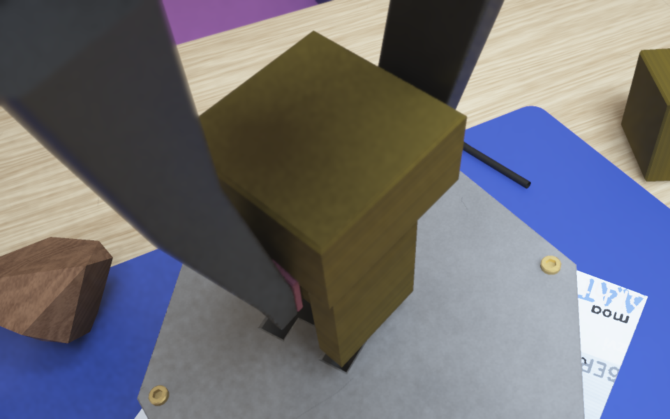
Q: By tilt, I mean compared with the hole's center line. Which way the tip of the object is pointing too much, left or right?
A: It points too much to the left.
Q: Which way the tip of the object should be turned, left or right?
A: It should be turned to the right.
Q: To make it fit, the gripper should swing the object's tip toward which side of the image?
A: Right
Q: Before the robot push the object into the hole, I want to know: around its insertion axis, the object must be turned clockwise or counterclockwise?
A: Counterclockwise
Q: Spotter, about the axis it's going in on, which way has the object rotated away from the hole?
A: Clockwise
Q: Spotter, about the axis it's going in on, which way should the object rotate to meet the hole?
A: Counterclockwise
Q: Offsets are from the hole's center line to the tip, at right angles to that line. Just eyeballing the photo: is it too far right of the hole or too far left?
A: It's too far right.
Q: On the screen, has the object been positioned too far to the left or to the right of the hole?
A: It has been positioned too far to the right.
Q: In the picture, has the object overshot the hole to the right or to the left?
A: It has overshot to the right.
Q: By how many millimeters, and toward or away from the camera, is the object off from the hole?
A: 4.2 mm toward the camera.
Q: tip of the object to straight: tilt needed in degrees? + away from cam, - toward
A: -3°
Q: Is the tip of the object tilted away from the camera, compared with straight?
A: Yes
